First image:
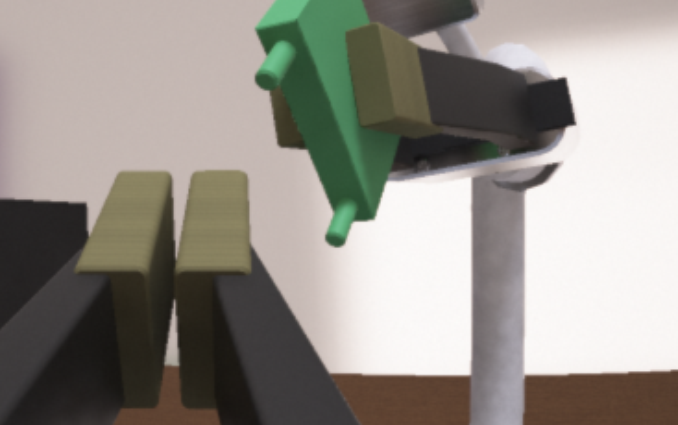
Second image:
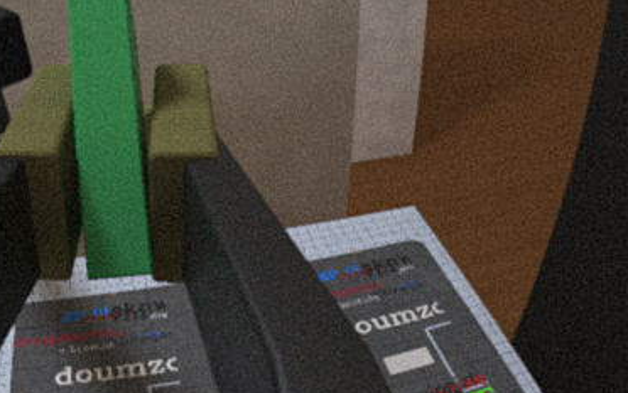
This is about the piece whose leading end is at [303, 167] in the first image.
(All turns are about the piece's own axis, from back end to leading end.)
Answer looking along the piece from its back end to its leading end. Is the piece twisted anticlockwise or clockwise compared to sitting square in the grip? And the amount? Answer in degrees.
anticlockwise, 6°
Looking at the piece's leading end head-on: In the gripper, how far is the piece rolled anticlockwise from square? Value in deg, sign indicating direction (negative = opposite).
-6
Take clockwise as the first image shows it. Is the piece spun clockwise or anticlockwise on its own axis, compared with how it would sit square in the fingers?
clockwise
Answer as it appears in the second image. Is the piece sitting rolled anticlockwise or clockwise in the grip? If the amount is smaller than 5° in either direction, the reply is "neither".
anticlockwise
